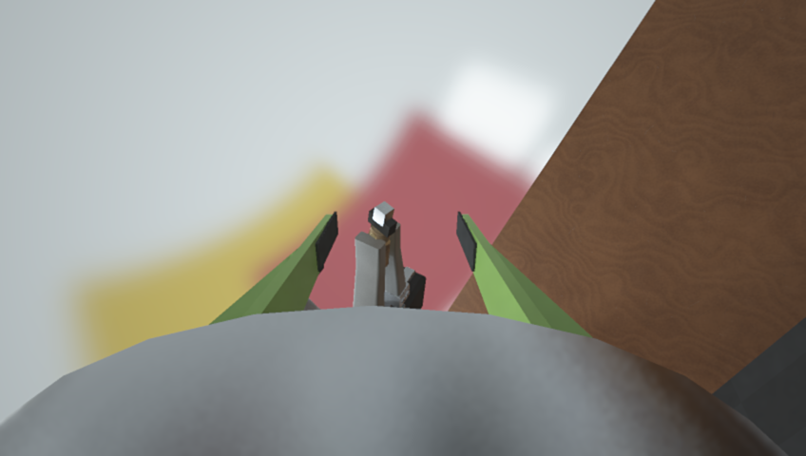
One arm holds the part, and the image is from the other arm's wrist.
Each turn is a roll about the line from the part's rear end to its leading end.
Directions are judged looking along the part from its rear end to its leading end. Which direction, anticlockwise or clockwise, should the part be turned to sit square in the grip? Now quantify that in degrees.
Clockwise, 12 degrees
